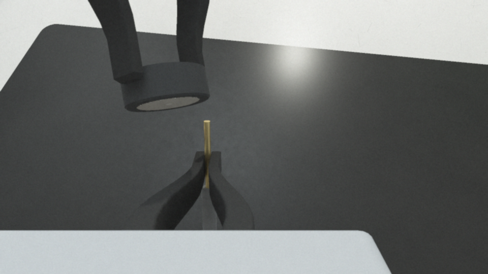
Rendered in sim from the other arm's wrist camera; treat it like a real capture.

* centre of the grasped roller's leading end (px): (168, 104)
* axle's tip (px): (206, 121)
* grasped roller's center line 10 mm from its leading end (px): (165, 82)
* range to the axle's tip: 16.2 cm
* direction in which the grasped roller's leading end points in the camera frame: [0.17, 0.98, -0.02]
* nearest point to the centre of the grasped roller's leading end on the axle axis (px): (206, 98)
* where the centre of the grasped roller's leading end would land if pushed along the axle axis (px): (170, 128)
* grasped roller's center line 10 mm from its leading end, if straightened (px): (167, 82)
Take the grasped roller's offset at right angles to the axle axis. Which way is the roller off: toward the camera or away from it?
Toward the camera, 11 mm.
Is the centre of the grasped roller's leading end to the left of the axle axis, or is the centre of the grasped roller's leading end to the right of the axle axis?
left
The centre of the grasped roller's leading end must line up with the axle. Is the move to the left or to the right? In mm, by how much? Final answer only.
right, 18 mm
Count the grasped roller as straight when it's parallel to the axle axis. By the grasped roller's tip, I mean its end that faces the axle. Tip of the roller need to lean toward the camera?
No
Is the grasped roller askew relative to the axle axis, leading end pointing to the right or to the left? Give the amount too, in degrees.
right, 7.2°
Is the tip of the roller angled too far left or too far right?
Too far right
